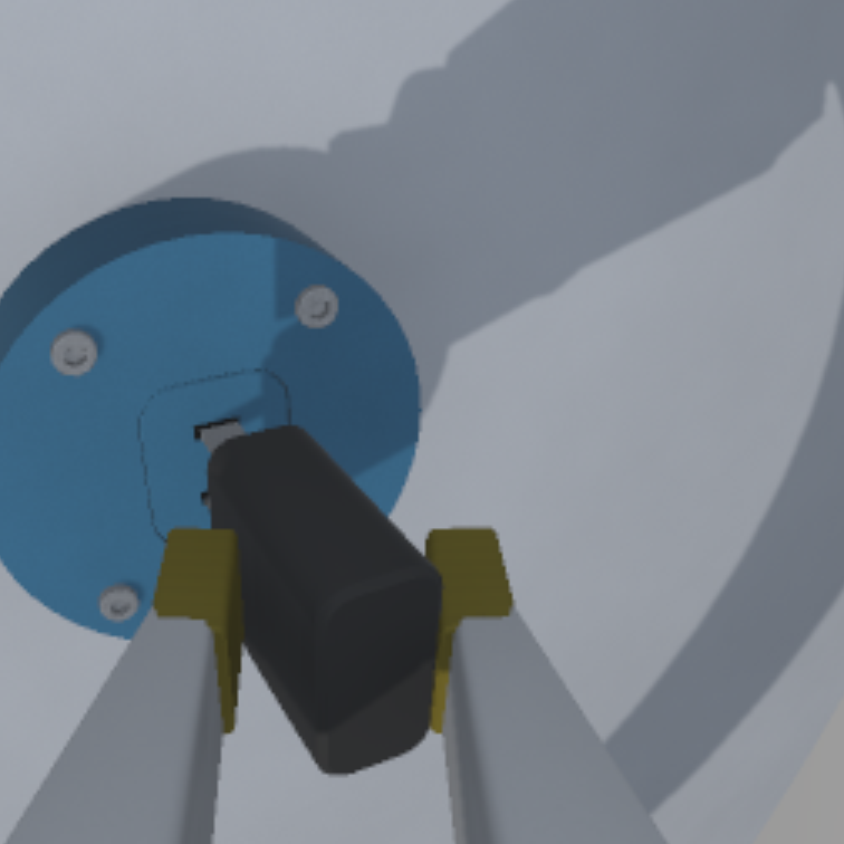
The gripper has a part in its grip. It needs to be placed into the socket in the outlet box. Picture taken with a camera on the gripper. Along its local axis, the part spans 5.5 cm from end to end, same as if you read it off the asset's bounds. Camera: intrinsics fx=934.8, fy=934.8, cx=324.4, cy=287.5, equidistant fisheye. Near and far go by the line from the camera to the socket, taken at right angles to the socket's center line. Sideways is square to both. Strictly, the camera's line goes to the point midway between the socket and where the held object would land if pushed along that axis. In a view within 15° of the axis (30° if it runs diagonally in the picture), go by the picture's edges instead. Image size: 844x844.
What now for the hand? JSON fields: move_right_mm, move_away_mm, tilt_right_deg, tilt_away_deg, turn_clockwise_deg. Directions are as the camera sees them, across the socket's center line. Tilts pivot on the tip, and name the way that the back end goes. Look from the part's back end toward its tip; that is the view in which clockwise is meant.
{"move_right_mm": 0.0, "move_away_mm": 0.0, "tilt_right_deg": -3, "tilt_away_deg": 0, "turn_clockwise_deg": -2}
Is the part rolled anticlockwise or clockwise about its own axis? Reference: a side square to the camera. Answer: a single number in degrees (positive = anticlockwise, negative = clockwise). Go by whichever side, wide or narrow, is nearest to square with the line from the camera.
-26
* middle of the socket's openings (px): (220, 462)
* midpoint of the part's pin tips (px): (220, 463)
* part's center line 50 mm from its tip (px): (361, 656)
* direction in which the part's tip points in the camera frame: [-0.42, -0.32, 0.85]
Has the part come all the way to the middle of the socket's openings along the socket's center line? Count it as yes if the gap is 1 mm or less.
yes
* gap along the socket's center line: 0.000 m
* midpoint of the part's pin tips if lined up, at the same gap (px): (220, 463)
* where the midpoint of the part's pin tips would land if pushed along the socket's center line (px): (220, 462)
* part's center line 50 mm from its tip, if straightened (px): (344, 664)
